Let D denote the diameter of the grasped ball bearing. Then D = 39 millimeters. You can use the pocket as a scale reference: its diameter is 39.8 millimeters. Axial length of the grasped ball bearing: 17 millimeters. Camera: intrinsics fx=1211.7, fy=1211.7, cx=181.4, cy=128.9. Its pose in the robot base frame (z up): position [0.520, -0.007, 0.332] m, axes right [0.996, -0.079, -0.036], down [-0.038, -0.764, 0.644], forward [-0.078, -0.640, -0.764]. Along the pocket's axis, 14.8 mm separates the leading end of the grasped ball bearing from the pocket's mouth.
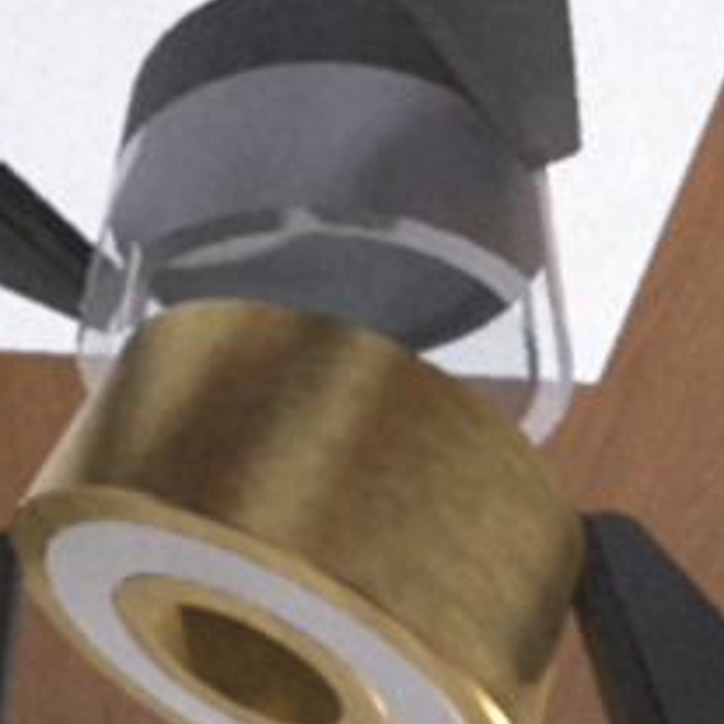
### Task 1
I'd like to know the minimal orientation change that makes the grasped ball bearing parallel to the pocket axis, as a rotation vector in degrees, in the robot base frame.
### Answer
[0, 20, 1]
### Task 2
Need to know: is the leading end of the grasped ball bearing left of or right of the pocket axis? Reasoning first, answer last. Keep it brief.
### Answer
Leading end at [332, 472], pocket at [318, 376]
Gap along the axis ≈ 14.8 mm
Pushed straight in, it lands at [337, 323]
Its miss has a component of 16.6 px right
Scale that way ≈ 11.16 px/mm
Offset = 16.6 / 11.16 = 1.5 mm
Answer: right
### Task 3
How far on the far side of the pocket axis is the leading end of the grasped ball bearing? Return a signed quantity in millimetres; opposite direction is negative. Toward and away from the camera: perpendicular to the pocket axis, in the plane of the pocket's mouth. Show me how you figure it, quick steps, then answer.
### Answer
Leading end at [332, 472], pocket at [318, 376]
Gap along the axis ≈ 14.8 mm
Pushed straight in, it lands at [337, 323]
Its miss has a component of 53.8 px towards the camera
Scale that way ≈ 6.72 px/mm
Offset = 53.8 / 6.72 = 8.0 mm
Answer: -8.0
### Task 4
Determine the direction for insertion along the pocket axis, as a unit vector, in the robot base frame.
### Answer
[0.08, 0.05, -1.00]
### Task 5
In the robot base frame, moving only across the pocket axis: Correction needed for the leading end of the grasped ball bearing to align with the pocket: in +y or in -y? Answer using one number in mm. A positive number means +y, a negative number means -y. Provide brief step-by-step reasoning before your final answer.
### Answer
Move right ≈ -1.5 mm, along [1.00, -0.03, 0.08]
Move away from the camera ≈ 8.0 mm, along [-0.02, -1.00, -0.05]
y: -1.5 × -0.03 + 8.0 × -1.0 = -8.0 mm
Answer: -8.0
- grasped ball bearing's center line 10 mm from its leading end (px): [283, 581]
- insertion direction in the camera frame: [0.12, -0.68, 0.72]
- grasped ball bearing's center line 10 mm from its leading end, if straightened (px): [329, 592]
